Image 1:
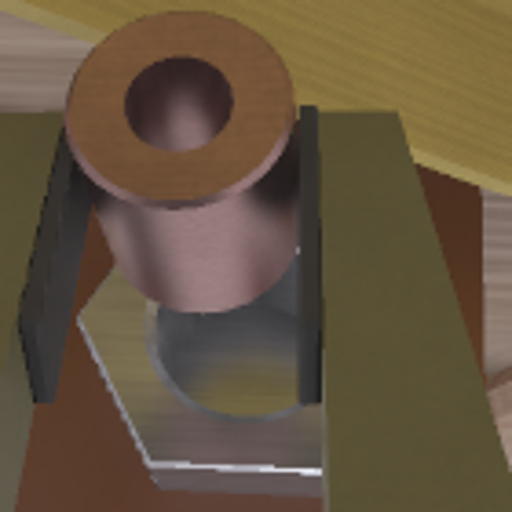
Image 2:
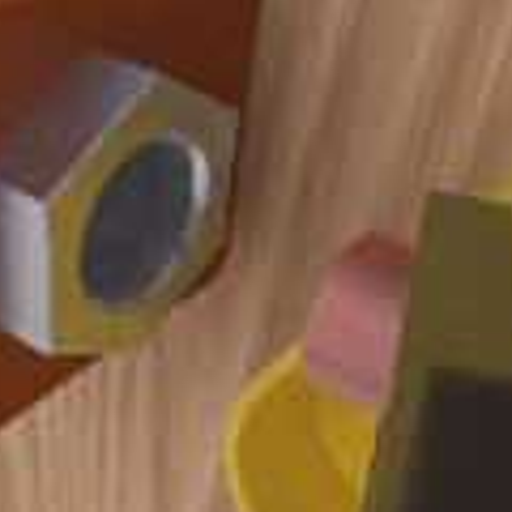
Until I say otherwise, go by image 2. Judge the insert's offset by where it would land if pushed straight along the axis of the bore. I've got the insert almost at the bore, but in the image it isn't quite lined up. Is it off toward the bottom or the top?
top

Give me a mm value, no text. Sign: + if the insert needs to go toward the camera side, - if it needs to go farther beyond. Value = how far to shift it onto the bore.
-3.4
